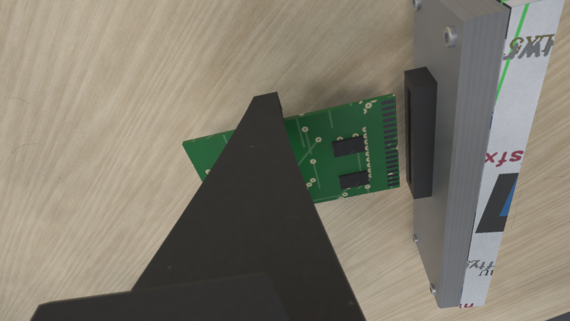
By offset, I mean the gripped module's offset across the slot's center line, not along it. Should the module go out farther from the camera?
Yes

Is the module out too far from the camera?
No

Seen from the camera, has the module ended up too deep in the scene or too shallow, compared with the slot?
Too shallow

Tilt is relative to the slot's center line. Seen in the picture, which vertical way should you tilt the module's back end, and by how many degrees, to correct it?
Up, 2°
